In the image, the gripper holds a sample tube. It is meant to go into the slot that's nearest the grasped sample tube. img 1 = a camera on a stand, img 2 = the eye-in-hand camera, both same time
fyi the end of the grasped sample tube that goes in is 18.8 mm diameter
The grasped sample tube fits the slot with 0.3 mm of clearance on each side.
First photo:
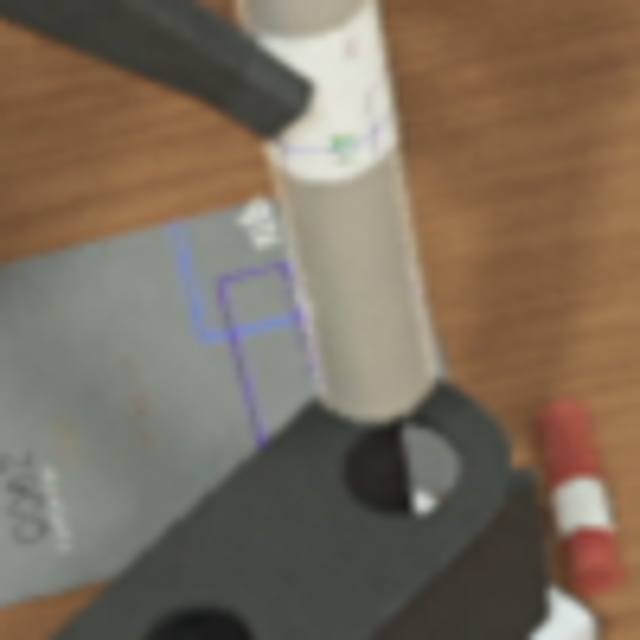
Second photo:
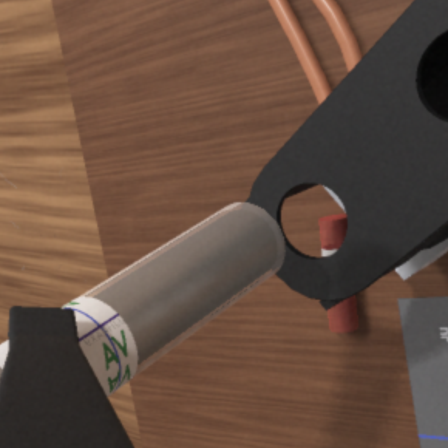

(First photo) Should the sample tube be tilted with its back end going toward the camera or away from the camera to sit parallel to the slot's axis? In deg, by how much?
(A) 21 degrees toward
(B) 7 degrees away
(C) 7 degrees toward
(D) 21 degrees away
C
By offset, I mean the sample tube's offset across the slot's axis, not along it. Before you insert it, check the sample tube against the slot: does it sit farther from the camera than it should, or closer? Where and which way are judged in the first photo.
Closer
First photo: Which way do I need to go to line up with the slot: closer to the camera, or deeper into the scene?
Deeper into the scene.
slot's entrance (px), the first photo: [400, 466]
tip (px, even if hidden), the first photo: [376, 379]
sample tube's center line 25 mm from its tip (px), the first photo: [355, 268]
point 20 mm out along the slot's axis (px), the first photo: [386, 394]
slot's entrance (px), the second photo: [310, 221]
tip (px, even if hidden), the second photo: [250, 240]
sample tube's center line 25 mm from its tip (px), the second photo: [185, 284]
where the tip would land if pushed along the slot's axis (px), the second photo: [313, 211]
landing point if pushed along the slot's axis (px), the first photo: [395, 480]
